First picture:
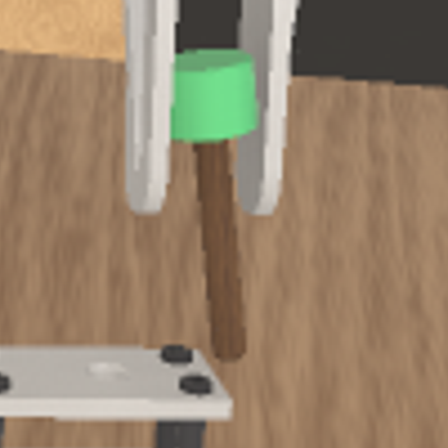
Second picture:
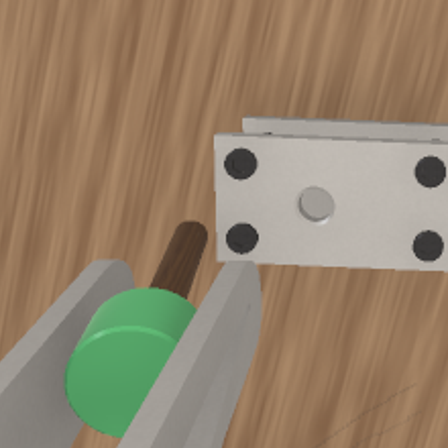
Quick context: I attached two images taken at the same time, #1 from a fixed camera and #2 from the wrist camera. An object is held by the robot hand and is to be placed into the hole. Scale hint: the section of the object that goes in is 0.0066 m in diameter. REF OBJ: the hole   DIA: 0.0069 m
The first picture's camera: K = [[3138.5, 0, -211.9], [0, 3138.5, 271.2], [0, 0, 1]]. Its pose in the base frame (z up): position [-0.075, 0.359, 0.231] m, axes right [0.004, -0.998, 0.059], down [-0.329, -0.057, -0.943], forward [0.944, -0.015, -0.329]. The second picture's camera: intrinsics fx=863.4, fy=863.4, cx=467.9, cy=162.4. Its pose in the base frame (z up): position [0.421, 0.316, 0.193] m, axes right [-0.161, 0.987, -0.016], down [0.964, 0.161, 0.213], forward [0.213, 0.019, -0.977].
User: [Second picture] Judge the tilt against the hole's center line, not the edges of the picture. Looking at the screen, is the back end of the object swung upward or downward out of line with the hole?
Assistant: downward
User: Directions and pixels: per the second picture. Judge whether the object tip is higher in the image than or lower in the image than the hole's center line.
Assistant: Lower
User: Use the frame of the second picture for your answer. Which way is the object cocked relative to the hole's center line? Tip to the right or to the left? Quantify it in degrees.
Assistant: Left, 10 degrees
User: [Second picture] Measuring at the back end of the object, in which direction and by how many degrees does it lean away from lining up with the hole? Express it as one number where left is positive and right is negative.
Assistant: -10°
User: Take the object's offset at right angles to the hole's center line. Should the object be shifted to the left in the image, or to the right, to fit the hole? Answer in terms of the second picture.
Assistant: It should be shifted to the right.
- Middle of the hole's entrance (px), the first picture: (108, 371)
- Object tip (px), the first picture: (230, 357)
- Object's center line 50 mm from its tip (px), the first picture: (207, 102)
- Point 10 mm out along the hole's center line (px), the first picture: (113, 321)
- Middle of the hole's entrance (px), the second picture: (314, 206)
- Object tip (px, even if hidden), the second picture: (191, 233)
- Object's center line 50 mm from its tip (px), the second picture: (142, 356)
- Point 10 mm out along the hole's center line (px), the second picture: (304, 220)
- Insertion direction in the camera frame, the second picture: [0.02, -0.21, 0.98]
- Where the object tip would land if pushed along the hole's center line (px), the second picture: (192, 233)
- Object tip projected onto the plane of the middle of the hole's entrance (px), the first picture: (229, 360)
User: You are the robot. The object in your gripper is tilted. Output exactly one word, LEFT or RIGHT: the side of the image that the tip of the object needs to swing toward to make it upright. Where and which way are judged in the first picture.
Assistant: LEFT
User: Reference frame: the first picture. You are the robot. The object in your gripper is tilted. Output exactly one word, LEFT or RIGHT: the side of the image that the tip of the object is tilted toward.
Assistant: RIGHT
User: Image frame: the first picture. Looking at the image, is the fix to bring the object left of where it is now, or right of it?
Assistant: The fix is to bring it left.
